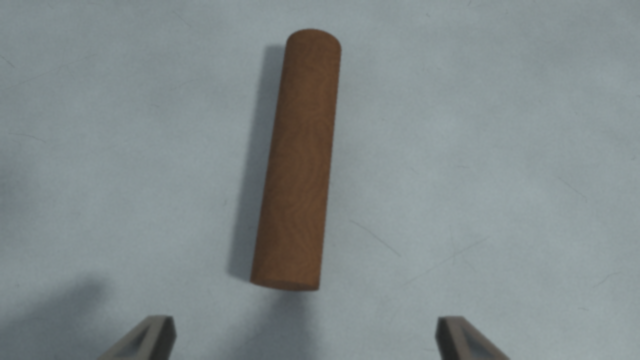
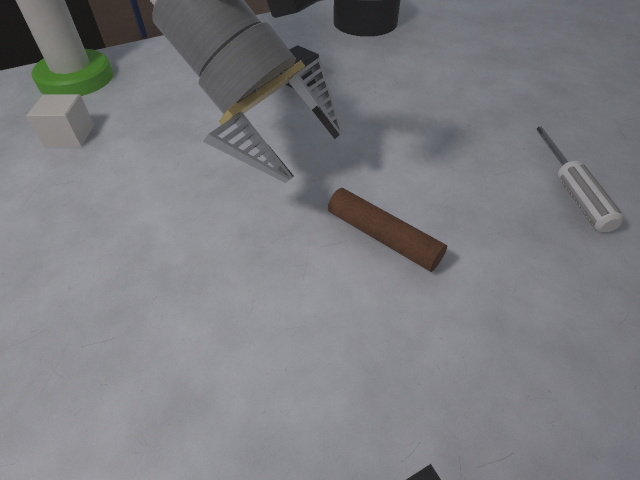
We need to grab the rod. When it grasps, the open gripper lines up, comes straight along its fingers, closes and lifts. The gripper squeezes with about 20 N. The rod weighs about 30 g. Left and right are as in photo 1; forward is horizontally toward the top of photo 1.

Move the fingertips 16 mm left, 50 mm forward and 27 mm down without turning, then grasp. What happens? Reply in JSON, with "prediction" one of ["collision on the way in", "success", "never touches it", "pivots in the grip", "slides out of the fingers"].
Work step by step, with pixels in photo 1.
Open fingertips: (170, 176) and (355, 177)
Their height above the table: 32 mm
Way in: clear.
Between the pads: nothing. They close 6 mm to the side of it.
Answer: {"prediction": "never touches it"}

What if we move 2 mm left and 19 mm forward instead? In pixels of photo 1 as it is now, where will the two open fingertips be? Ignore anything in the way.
(178, 248) and (422, 249)

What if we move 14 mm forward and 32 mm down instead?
(210, 285) and (406, 286)
